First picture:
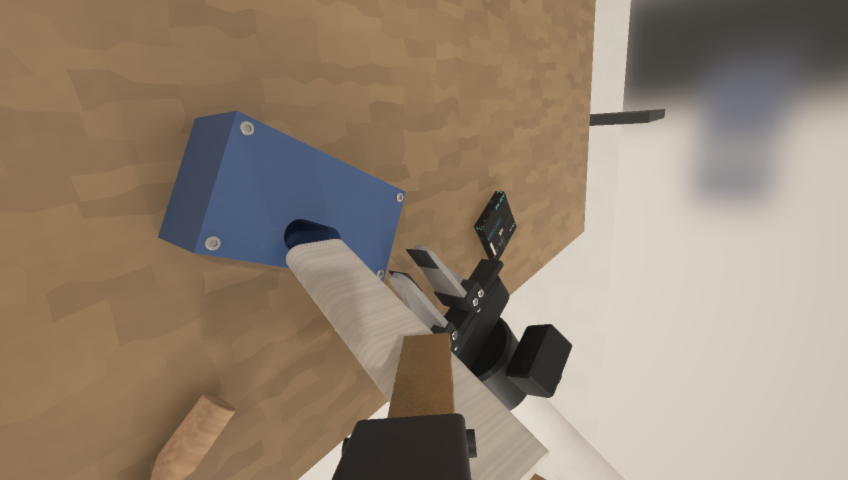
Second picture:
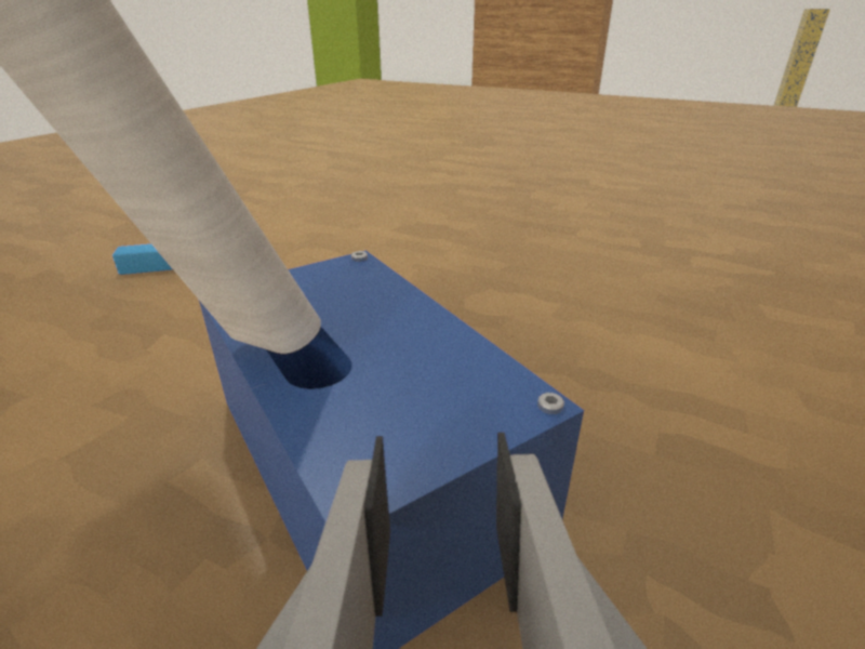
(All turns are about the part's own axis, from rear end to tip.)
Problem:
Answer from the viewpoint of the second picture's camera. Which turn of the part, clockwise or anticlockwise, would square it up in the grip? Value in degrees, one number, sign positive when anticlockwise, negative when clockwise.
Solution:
+5
